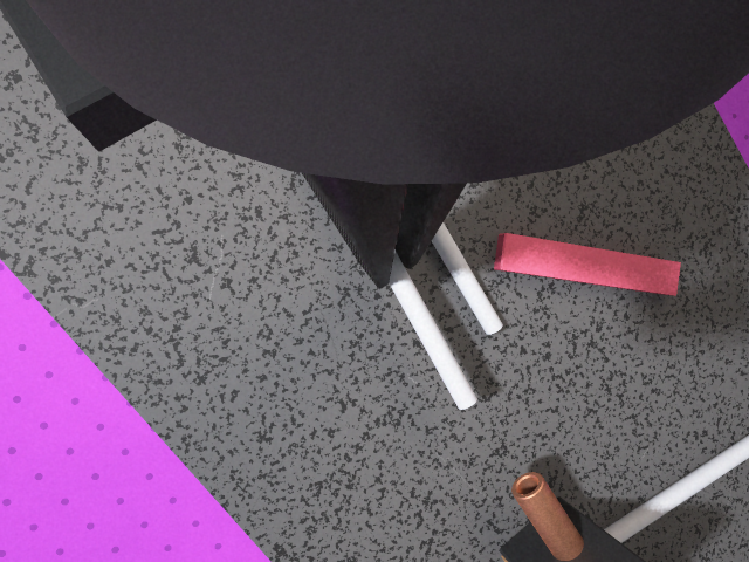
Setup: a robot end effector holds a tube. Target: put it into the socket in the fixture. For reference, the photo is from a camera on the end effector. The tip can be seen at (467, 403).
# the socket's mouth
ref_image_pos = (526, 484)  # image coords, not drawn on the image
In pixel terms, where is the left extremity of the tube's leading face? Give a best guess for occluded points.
(458, 408)
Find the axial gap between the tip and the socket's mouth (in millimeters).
36.4 mm
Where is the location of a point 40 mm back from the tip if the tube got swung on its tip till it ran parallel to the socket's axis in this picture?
(403, 306)
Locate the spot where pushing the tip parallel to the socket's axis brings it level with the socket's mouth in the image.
(521, 485)
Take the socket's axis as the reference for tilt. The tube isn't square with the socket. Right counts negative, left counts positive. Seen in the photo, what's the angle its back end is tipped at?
-4°
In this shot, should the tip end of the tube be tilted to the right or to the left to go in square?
It should be tilted to the right.
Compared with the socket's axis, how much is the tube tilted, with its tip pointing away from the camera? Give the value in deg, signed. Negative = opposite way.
-6
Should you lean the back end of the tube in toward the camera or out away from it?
toward
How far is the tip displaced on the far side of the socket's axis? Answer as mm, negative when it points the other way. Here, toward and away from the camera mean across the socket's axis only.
1.2
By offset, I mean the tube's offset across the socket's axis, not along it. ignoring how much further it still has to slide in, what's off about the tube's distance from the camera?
it's too far
